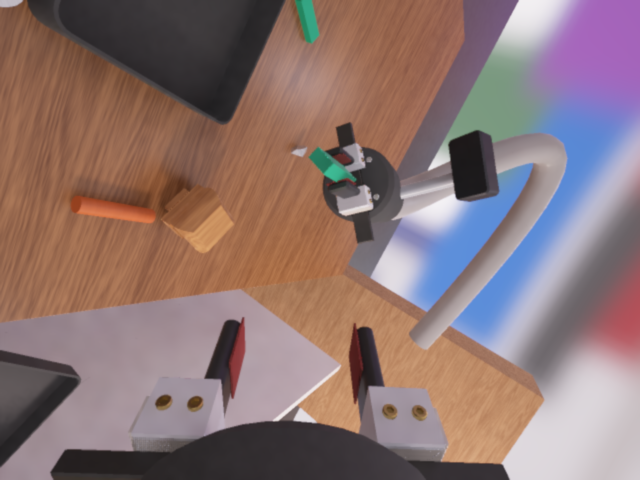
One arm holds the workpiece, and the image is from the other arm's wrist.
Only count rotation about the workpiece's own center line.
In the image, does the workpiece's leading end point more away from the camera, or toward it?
Toward

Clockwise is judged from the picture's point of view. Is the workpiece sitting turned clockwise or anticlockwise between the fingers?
Anticlockwise

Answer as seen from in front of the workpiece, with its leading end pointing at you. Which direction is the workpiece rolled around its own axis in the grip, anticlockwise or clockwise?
Anticlockwise

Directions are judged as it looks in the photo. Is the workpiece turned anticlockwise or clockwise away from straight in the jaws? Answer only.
Anticlockwise

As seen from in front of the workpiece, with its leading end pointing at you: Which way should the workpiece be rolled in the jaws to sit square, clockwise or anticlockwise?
Clockwise
